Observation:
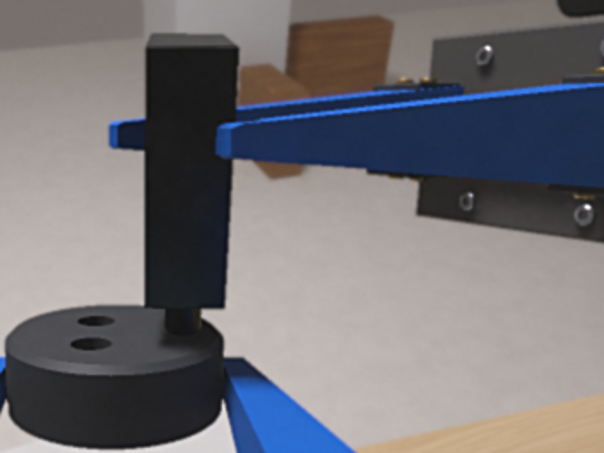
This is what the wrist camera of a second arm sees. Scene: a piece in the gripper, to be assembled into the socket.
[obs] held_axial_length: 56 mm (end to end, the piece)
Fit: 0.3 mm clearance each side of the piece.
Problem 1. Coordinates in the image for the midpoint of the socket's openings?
(93, 331)

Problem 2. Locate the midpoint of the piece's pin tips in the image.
(181, 312)

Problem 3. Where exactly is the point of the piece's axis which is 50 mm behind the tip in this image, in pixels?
(188, 70)

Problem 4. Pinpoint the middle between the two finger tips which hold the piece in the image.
(160, 138)

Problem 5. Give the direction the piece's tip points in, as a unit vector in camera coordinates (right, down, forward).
[0.00, 0.91, 0.41]

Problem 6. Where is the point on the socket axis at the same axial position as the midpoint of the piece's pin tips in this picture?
(93, 322)

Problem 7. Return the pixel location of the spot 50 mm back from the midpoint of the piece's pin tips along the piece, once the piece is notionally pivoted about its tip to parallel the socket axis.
(185, 69)

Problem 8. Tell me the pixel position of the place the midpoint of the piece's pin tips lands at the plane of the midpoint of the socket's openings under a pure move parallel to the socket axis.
(181, 321)

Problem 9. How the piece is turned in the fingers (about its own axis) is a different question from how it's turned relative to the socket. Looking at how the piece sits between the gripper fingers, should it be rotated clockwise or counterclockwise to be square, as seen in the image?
Counterclockwise

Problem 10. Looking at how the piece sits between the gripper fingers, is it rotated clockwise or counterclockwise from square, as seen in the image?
Clockwise

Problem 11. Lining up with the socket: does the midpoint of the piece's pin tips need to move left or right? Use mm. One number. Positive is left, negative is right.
+18.6

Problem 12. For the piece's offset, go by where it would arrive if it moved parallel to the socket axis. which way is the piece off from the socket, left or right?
right

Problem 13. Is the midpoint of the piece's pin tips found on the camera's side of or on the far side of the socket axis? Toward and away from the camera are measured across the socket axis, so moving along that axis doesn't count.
far side

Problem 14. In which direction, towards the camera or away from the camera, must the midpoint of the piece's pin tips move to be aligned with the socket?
towards

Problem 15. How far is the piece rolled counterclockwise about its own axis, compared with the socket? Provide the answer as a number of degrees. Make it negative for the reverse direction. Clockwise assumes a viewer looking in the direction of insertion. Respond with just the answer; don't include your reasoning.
-2

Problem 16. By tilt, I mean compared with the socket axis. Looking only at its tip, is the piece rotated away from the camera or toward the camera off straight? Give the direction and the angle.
Away from the camera, 9°

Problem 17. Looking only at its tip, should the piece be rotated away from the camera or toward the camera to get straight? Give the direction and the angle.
Toward the camera, 9°
